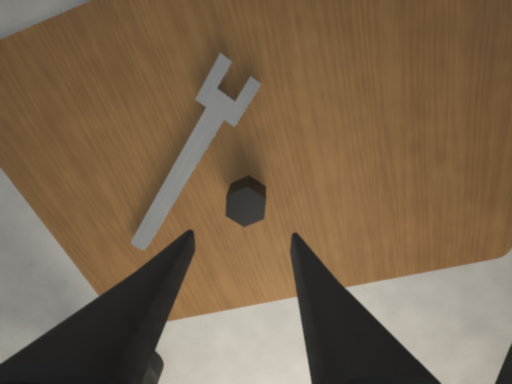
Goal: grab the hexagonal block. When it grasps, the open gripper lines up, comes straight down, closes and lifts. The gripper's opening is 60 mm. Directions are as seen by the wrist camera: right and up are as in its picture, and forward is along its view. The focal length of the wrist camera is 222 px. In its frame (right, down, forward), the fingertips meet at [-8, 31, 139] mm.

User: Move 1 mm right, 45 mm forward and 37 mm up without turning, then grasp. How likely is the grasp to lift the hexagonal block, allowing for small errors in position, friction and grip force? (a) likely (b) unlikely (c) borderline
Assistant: c

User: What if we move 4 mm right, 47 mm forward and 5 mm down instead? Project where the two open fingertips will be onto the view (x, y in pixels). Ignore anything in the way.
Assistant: [215, 234] and [286, 236]

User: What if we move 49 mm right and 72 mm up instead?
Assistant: [272, 124] and [368, 126]

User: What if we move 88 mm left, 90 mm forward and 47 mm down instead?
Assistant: [133, 266] and [191, 268]

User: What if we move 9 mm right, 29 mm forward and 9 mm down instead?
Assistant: [216, 243] and [296, 245]
